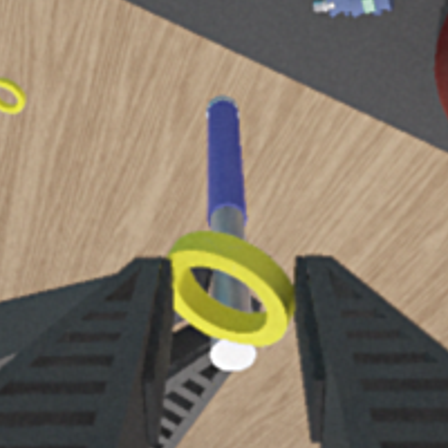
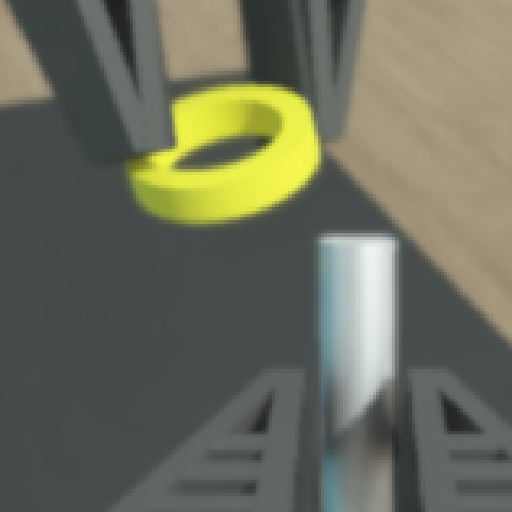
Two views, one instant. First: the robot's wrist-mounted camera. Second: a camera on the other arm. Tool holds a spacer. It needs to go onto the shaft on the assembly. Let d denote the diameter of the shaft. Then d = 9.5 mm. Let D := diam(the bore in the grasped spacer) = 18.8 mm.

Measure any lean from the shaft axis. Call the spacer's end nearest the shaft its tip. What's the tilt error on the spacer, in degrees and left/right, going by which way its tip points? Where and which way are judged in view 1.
26° right
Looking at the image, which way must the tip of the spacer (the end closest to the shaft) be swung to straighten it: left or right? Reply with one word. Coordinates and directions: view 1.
left
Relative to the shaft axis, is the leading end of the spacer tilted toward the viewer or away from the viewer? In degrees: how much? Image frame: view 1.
Toward, 14 degrees
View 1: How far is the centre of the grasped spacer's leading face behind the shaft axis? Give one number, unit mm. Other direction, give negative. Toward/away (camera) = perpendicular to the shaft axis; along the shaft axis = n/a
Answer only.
-27
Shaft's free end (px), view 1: (233, 354)
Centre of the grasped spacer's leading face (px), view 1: (233, 279)
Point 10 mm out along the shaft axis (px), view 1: (234, 387)
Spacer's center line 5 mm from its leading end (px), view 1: (222, 299)
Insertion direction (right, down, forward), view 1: [-0.04, -0.62, 0.79]
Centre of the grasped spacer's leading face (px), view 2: (226, 169)
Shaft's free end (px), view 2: (356, 240)
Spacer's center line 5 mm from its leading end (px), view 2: (217, 137)
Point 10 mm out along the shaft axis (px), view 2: (356, 158)
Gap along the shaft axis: 8 mm
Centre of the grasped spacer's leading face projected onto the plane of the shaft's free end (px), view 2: (228, 224)
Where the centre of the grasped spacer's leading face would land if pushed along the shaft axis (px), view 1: (232, 256)
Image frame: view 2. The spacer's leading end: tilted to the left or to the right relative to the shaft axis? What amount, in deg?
Right, 11 degrees
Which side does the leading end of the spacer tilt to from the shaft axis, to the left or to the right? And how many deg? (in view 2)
Right, 11 degrees
